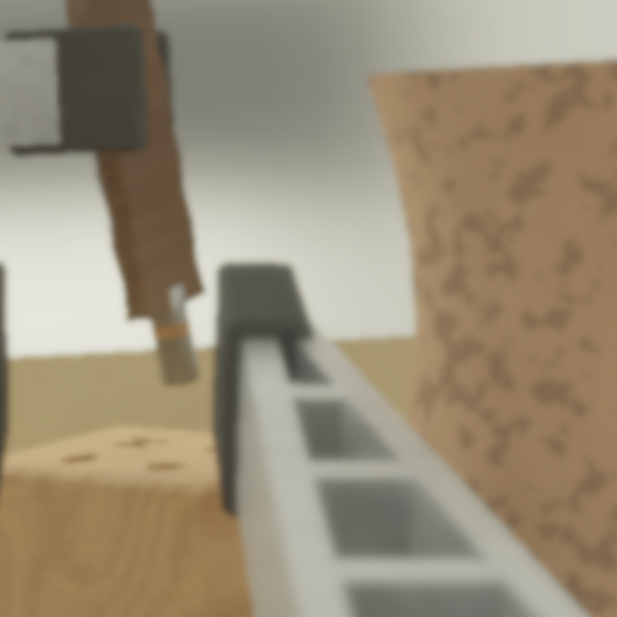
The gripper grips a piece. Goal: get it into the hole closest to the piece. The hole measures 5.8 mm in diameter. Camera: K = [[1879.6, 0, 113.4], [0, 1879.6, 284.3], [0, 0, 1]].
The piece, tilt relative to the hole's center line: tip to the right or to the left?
right

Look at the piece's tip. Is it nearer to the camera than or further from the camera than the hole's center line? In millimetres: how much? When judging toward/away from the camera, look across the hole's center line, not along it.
Hard to tell from this view: probably between 6 mm nearer and 4 mm further. I'd look again from closer, or from another side.
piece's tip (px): [181, 380]
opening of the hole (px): [165, 466]
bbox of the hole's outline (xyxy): [144, 462, 186, 470]
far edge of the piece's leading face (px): [180, 375]
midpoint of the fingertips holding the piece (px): [155, 88]
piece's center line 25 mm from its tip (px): [146, 202]
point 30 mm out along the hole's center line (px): [155, 247]
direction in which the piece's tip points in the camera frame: [0.19, 0.96, 0.20]
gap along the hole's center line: 12 mm
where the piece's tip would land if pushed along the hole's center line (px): [185, 464]
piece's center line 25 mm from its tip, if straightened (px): [172, 197]
